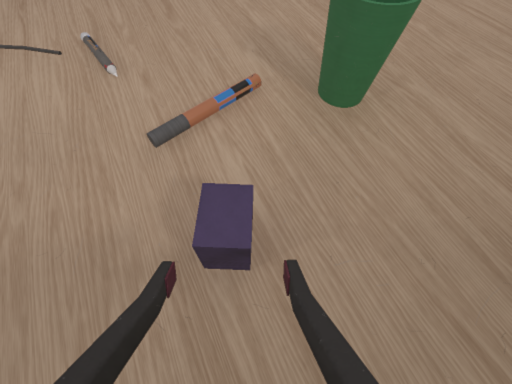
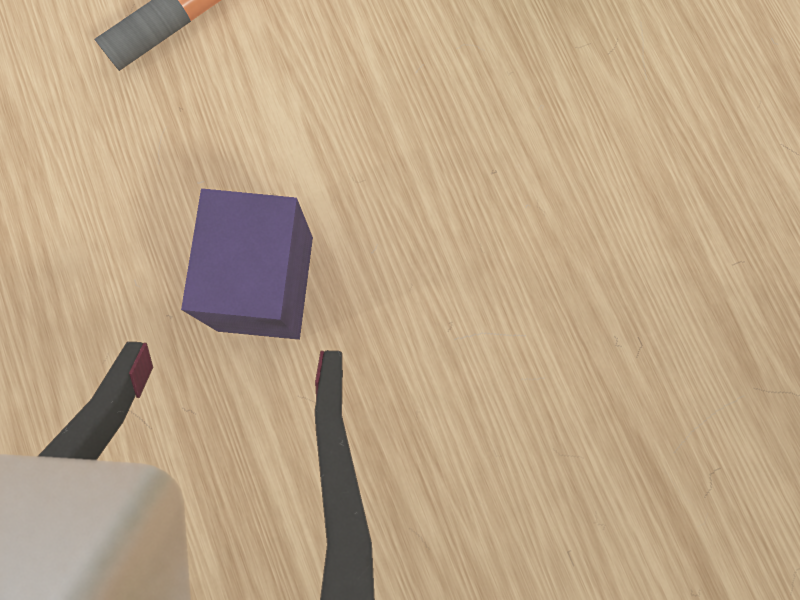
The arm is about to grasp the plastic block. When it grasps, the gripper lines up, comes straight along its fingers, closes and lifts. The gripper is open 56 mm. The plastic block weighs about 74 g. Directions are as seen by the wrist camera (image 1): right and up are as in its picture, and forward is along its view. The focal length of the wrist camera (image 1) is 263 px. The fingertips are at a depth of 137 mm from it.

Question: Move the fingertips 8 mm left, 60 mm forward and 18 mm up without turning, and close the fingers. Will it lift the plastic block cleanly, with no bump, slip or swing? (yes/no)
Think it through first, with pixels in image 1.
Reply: Open fingertips: (189, 221) and (264, 221)
Their height above the table: 23 mm
Way in: clear.
The fingers overlap it by 42 mm from their tips.
Width at the pads: 35 mm
Once gripped, the pads press on it head-on.
Weight: about 74 g
Center of mass: (227, 228)
The pads can hold that.
Answer: yes
